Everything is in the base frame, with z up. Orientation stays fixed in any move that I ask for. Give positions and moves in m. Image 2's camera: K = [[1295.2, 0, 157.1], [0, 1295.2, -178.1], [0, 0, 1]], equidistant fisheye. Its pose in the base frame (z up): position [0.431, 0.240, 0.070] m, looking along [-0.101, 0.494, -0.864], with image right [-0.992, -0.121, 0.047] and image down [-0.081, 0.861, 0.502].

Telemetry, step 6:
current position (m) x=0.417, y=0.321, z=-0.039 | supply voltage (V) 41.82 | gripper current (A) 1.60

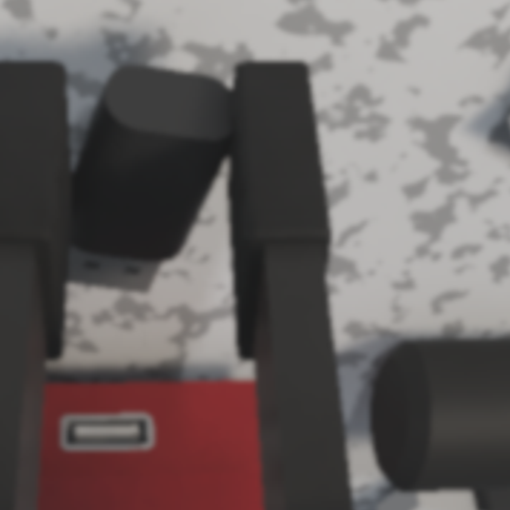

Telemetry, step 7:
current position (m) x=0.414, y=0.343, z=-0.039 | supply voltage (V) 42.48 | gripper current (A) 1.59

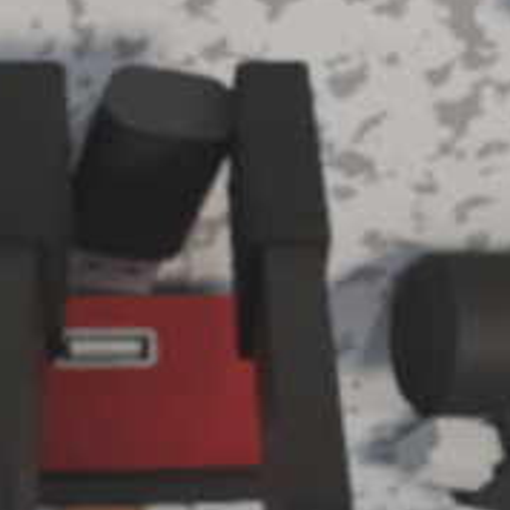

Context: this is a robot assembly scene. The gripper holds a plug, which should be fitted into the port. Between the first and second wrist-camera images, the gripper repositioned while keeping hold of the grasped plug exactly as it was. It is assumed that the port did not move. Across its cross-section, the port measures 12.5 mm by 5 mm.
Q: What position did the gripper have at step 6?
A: x=0.417, y=0.321, z=-0.039
